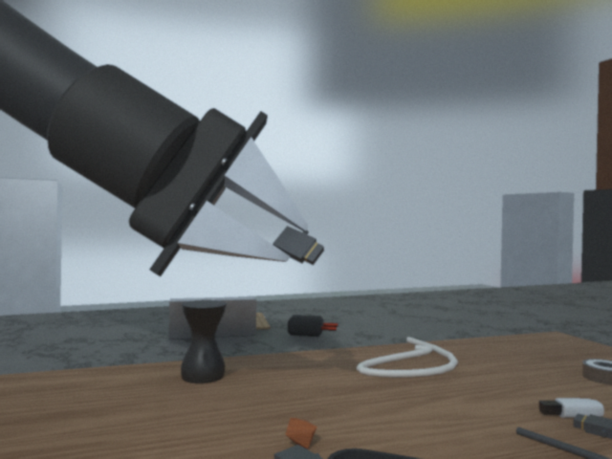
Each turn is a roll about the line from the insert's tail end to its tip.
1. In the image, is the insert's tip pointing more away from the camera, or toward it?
toward
